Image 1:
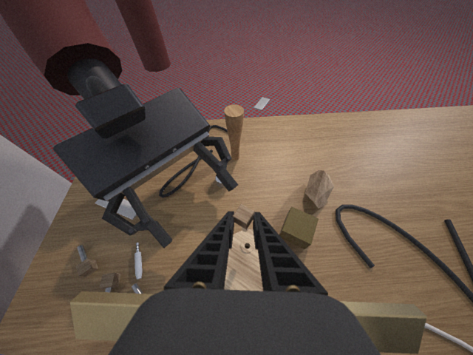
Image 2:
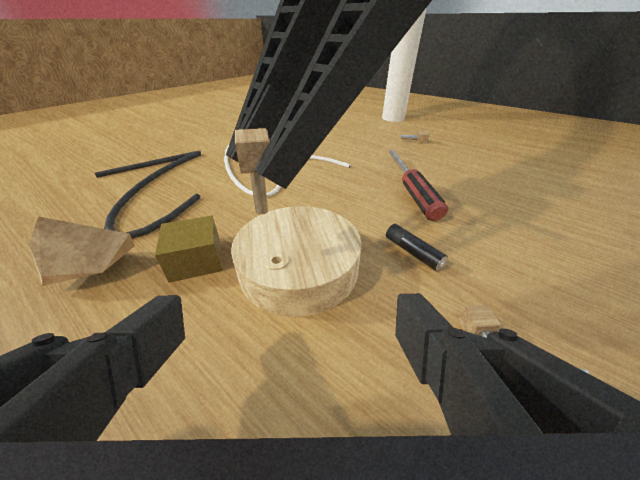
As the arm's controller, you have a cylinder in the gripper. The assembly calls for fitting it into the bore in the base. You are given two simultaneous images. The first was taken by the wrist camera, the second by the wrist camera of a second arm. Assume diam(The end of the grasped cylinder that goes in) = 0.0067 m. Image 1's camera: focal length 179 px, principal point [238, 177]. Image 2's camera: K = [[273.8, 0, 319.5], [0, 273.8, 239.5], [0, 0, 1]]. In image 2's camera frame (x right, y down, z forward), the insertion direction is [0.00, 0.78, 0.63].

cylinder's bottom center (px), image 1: [244, 228]
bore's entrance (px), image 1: [247, 245]
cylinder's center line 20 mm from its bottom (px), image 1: [244, 221]
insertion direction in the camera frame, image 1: [0.00, 0.56, 0.83]
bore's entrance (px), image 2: [276, 260]
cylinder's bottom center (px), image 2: [262, 210]
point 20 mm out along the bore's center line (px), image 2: [273, 235]
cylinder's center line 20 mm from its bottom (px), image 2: [257, 176]
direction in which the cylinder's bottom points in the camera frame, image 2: [-0.03, 0.75, 0.67]
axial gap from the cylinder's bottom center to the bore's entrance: 42.4 mm
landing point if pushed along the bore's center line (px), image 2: [271, 268]
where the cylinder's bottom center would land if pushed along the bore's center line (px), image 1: [244, 239]
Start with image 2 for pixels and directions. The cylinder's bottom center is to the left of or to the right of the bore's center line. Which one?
left
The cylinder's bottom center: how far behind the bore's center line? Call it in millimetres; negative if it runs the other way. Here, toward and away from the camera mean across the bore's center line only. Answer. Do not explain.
-7.2
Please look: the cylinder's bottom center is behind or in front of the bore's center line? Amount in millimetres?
7.2 mm in front
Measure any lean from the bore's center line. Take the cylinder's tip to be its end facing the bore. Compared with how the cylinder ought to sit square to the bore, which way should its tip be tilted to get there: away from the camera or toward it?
Toward it
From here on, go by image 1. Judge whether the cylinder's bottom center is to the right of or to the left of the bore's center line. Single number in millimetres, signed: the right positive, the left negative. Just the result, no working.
-3.9
